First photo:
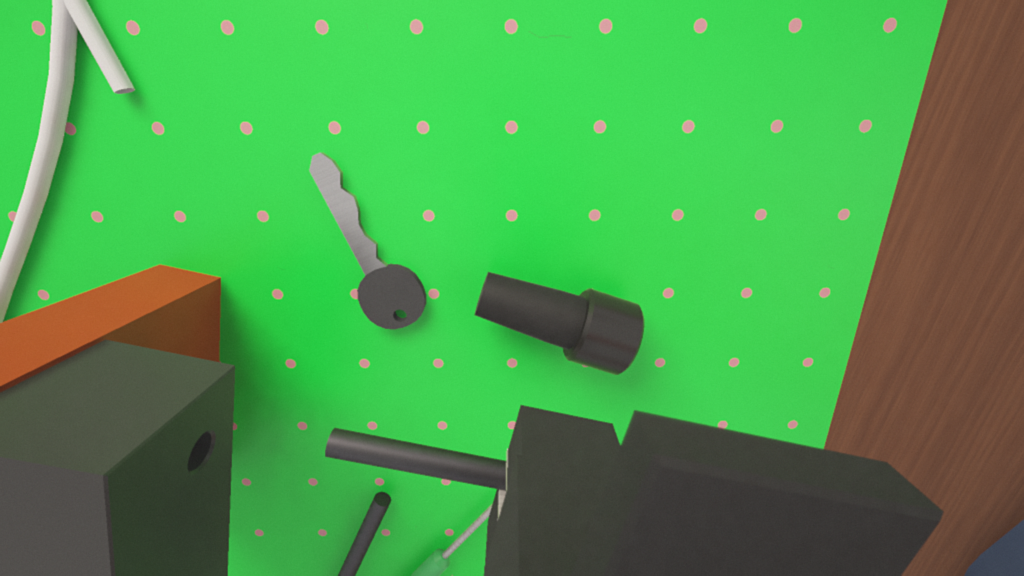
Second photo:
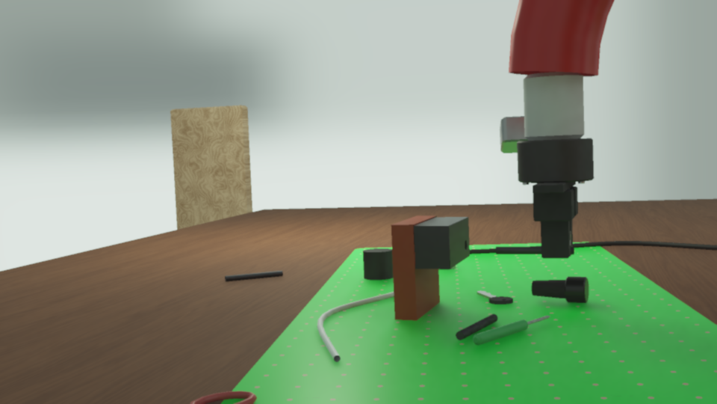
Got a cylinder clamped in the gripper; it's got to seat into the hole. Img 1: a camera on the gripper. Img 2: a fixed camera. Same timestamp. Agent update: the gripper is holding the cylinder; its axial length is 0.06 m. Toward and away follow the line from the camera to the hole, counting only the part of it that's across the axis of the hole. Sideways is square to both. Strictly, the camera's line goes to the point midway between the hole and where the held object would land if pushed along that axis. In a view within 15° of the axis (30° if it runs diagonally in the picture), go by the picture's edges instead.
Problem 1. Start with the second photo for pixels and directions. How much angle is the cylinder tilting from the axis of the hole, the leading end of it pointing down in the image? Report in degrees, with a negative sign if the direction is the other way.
0
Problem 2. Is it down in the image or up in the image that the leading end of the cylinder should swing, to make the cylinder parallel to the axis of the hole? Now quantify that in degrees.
0 degrees
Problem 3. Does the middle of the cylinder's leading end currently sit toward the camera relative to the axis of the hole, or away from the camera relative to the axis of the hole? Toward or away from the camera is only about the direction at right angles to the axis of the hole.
away
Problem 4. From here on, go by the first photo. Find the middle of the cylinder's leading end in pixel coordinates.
[330, 442]
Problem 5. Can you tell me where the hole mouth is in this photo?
[202, 451]
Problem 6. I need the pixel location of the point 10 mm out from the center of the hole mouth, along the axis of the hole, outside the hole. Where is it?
[252, 461]
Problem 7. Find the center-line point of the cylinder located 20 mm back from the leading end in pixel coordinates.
[423, 459]
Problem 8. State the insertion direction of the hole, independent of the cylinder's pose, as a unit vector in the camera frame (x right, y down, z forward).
[-0.97, -0.22, -0.08]
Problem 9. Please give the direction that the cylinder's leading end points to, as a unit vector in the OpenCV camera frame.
[-0.97, -0.22, -0.08]
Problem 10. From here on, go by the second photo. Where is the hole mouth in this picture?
[465, 245]
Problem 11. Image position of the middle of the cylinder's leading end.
[496, 250]
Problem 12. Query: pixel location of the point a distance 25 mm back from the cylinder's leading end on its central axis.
[527, 250]
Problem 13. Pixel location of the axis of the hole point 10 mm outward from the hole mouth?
[478, 245]
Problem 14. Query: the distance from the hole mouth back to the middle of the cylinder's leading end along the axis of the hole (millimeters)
23.6
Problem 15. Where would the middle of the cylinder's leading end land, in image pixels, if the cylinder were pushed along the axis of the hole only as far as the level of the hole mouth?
[467, 250]
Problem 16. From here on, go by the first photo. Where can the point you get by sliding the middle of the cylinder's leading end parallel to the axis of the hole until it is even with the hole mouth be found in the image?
[217, 420]
